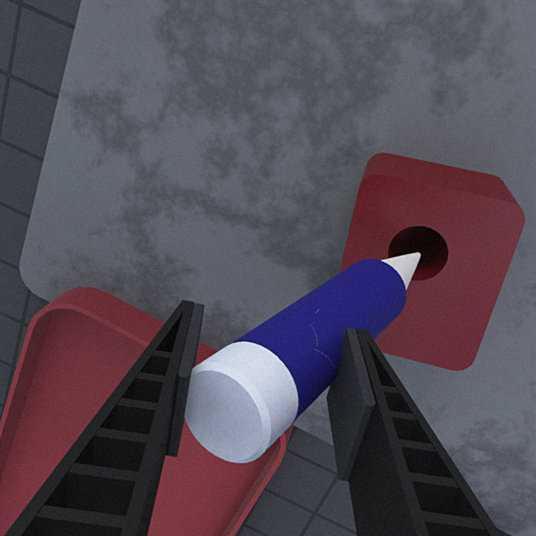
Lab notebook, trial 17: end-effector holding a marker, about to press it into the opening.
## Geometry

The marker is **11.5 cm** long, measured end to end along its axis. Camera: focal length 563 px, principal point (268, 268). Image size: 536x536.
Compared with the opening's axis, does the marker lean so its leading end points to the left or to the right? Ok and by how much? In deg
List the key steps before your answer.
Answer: Leading end at (418, 255)
50 mm back along its center line: (362, 300)
If it were straight, that would be at (421, 322)
The difference has a component of 57.3 px to the left
At about 3.93 px/mm, that's 57.3 / 3.93 = 14.6 mm
Its tail end leans asin(14.6 / 50) = 17° that way, so its leading end points to the right
Final answer: Right, 17 deg
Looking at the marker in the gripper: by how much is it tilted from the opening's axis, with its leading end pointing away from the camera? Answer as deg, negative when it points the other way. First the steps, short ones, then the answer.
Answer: Leading end at (418, 255)
50 mm back along its center line: (362, 300)
If it were straight, that would be at (421, 322)
The difference has a component of 19.8 px nearer to the camera
At about 3.48 px/mm, that's 19.8 / 3.48 = 5.7 mm
Its tail end leans asin(5.7 / 50) = 7° that way, so its leading end points further from the camera
Final answer: 7
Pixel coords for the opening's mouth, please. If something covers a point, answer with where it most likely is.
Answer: (417, 253)
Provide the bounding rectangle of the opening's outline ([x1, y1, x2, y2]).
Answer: [388, 226, 448, 280]
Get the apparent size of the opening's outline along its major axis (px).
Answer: 60 px
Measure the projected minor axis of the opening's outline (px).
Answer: 54 px
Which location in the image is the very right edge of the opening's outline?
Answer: (448, 252)
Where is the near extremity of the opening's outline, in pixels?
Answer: (416, 225)
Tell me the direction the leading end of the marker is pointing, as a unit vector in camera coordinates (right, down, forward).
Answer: [0.51, -0.26, 0.82]
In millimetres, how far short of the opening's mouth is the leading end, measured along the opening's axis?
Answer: 1.7 mm
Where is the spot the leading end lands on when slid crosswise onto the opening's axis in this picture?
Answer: (417, 255)
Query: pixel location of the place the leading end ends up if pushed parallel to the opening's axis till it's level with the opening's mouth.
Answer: (417, 253)
